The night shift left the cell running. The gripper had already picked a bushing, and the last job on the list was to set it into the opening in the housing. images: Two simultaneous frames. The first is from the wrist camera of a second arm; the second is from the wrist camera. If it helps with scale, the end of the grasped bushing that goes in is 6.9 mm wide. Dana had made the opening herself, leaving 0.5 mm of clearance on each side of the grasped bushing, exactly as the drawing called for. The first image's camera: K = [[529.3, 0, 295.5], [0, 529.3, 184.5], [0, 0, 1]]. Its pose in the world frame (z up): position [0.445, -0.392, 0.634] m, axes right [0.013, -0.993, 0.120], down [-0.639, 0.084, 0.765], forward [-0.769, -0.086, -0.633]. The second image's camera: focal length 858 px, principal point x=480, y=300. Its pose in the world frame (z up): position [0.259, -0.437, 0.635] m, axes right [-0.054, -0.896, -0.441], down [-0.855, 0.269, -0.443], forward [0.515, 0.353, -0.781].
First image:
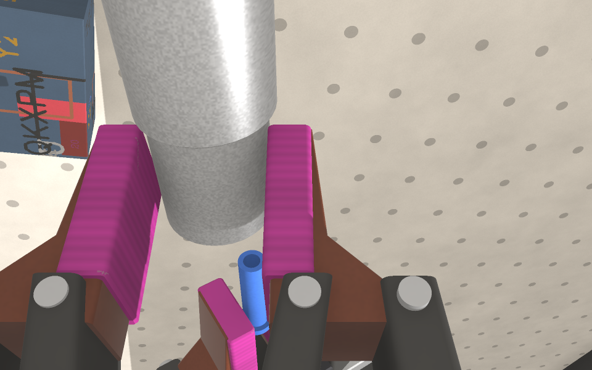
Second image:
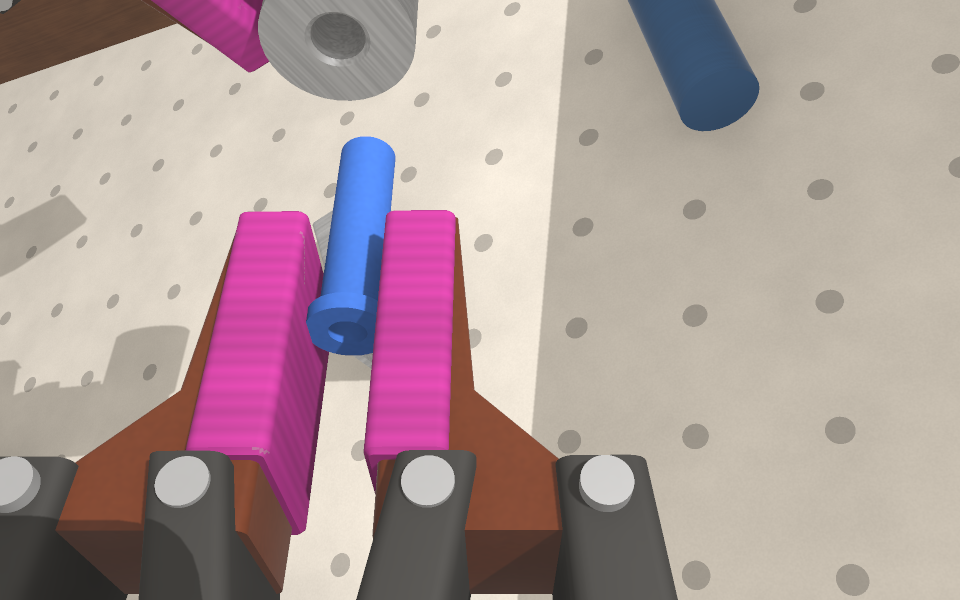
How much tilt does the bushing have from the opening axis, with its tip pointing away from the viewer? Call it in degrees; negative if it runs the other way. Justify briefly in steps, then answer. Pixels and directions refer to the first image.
Tip at x=251, y=260
20 mm back along its center line: x=255, y=306
If it were straight, that would be at x=255, y=305
The difference has a component of 0.3 px toward the viewer
At about 3.12 px/mm, that's 0.3 / 3.12 = 0.1 mm
Its rear end leans asin(0.1 / 20) = 0° that way
Final answer: 0
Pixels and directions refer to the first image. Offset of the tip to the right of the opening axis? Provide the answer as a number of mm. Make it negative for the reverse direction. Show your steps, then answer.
Tip at x=251, y=260, opening at x=220, y=204
Gap along the axis ≈ 23.9 mm
Pushed straight in, it lands at x=245, y=193
Its miss has a component of 26.2 px to the right
Scale that way ≈ 4.69 px/mm
Offset = 26.2 / 4.69 = 5.6 mm
Final answer: +5.6
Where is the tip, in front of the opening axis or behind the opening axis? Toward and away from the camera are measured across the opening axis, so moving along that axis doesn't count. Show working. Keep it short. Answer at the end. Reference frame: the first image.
The first image: tip at x=251, y=260, opening at x=220, y=204
The second image: tip at x=368, y=156, opening at x=337, y=40
Let g be the gap along the axis, d the offset away from the first image's camera, and s the offset to the right in the first image
s ≈ 5.6 mm
In the first image it looks 15.0 mm out along the axis: 0.7 g - 0.72 d + 0.03 s = 15.0
In the second image it looks 13.4 mm out along the axis: 0.61 g + 0.63 d - 0.49 s = 13.4
Solving: g = 23.8 mm, d = 2.6 mm
Final answer: behind
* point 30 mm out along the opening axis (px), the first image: x=232, y=286
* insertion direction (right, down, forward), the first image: [0.00, -0.72, -0.70]
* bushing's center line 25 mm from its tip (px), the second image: x=349, y=315
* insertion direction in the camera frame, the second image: [-0.01, -0.80, 0.59]
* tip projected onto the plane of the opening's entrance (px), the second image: x=380, y=40
